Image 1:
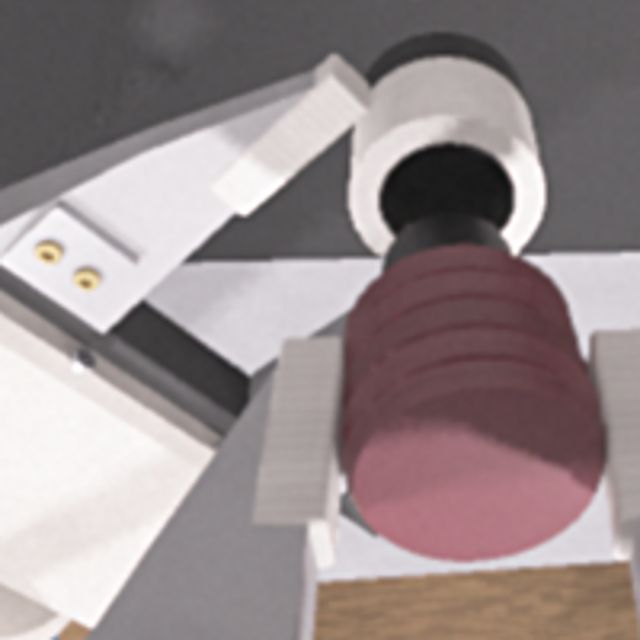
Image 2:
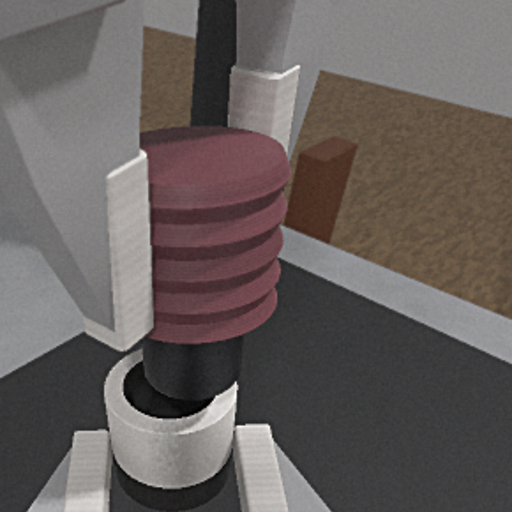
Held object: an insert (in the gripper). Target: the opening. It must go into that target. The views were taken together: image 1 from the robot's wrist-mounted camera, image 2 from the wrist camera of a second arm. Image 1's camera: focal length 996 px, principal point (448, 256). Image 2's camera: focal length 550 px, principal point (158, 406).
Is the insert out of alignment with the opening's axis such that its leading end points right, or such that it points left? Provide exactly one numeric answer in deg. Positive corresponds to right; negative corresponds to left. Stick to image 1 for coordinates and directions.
-3
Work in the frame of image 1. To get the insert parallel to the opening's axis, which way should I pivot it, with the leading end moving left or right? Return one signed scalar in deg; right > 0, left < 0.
3
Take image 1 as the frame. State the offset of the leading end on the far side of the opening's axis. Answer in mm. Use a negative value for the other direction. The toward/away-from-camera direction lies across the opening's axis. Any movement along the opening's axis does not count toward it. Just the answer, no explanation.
6.8
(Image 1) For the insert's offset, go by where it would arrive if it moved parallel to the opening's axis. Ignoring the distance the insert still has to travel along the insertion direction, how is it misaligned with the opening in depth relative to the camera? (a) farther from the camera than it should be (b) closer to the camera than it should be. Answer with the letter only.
a
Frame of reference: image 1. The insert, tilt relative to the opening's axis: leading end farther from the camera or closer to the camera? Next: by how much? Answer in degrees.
Farther, 3°
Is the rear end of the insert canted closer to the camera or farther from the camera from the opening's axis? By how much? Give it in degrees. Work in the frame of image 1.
Closer, 3°
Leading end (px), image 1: (447, 266)
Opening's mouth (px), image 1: (447, 201)
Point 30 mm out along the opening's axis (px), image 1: (456, 324)
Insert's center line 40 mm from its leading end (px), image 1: (474, 447)
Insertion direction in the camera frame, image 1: [-0.04, -0.61, 0.79]
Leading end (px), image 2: (192, 370)
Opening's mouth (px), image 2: (170, 384)
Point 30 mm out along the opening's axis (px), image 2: (167, 274)
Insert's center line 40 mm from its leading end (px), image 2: (190, 186)
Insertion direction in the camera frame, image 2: [0.03, 0.71, 0.71]
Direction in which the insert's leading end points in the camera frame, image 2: [0.05, 0.75, 0.66]
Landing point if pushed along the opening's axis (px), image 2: (192, 397)
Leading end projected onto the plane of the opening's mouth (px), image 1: (445, 235)
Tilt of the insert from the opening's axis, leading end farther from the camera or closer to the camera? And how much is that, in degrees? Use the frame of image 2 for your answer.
Closer, 4°
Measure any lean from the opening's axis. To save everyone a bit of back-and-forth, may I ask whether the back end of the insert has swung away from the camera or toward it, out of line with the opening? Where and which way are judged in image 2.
Away
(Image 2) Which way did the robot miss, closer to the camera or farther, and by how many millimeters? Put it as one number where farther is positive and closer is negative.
-4.5 mm
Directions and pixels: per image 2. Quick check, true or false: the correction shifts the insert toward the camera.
False
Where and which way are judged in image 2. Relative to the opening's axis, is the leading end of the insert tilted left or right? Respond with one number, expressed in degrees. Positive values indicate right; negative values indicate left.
1
